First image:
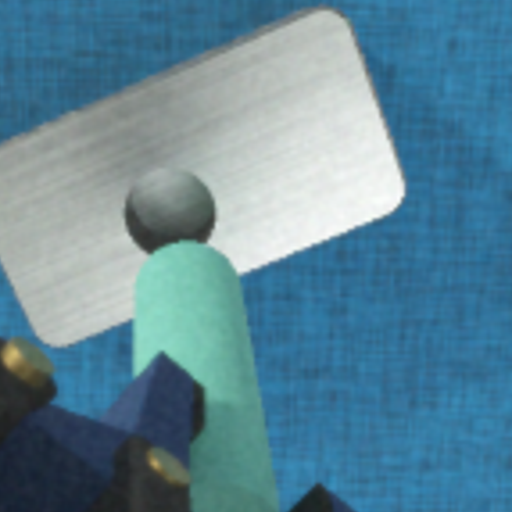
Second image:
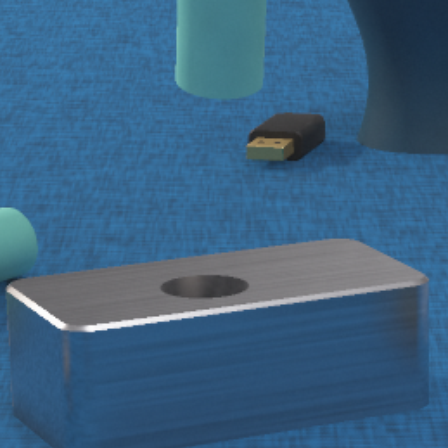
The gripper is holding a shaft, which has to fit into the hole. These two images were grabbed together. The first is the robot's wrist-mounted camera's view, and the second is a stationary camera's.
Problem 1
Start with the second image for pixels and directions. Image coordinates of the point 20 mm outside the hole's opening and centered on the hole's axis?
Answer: (201, 196)

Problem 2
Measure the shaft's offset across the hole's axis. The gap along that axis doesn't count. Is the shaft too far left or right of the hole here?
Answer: right

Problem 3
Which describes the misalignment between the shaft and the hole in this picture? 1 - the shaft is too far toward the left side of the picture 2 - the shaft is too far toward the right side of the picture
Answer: 2

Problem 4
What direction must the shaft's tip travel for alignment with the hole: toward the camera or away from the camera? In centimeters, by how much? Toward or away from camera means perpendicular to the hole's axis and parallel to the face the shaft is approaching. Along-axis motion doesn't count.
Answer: 0.55 cm away

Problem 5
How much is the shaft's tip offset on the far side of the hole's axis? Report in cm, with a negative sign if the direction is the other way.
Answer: -0.55

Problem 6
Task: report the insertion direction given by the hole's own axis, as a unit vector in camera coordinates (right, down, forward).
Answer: [0.00, 0.95, 0.31]

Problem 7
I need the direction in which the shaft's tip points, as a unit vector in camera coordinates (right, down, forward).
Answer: [-0.08, 0.85, 0.52]

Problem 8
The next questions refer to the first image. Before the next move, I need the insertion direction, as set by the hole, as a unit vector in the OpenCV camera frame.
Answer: [0.00, -0.36, 0.93]

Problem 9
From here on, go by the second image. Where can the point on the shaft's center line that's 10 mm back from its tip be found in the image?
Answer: (220, 36)

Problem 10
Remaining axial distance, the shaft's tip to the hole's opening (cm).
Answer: 4.60 cm

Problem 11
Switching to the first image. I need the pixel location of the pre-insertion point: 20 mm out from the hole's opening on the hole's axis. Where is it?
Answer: (166, 231)

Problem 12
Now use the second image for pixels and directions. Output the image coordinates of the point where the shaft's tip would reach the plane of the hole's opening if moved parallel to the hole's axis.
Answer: (225, 292)

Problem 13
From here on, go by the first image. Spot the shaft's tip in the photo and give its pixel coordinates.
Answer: (187, 291)

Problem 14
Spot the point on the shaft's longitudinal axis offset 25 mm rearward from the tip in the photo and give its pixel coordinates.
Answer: (194, 364)

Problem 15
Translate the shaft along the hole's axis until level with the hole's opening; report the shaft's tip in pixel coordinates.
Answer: (191, 241)

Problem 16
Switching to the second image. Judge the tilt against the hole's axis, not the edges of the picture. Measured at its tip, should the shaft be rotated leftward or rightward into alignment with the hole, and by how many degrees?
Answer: Rightward, 3°

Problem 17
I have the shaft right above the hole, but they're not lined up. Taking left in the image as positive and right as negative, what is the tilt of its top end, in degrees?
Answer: -3°

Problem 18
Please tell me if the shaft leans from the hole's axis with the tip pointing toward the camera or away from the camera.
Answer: away

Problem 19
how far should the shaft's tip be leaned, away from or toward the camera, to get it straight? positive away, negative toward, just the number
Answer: -13°

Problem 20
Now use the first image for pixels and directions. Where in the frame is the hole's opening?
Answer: (170, 214)

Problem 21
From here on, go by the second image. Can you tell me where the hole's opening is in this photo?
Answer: (204, 286)

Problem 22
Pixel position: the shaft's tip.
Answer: (219, 81)
